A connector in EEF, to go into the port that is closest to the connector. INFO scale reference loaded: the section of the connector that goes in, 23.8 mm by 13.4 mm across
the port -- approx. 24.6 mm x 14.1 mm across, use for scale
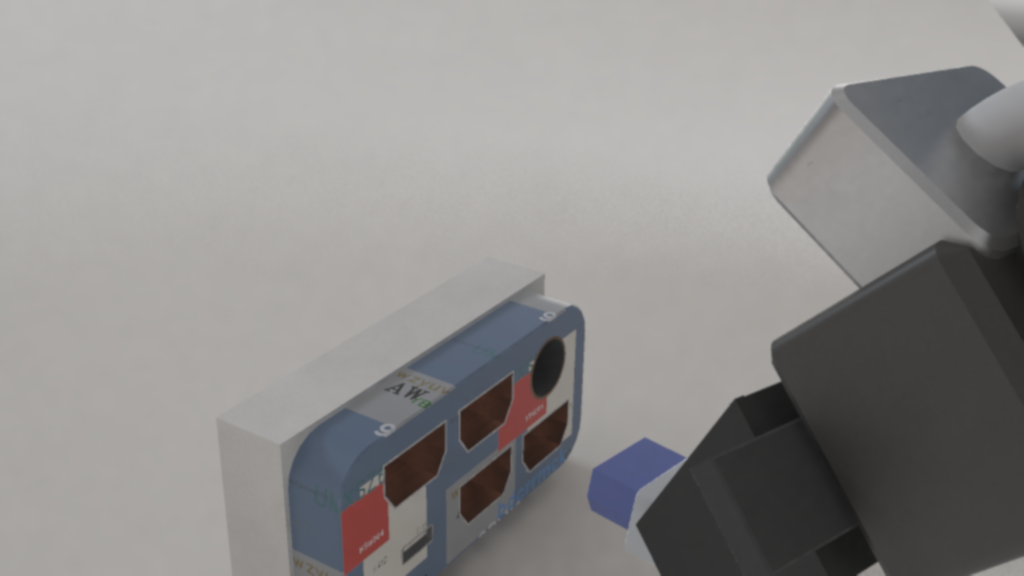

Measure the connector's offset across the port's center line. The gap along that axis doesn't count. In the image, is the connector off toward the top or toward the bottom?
Bottom
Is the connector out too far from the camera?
No
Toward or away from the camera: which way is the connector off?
Toward the camera
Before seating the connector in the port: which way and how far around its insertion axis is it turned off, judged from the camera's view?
clockwise 7.3°
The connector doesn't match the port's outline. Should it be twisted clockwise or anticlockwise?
anticlockwise
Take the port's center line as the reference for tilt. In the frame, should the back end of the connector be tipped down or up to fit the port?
up
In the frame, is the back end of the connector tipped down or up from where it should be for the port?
down
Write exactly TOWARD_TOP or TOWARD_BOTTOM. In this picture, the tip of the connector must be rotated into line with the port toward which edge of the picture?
TOWARD_BOTTOM
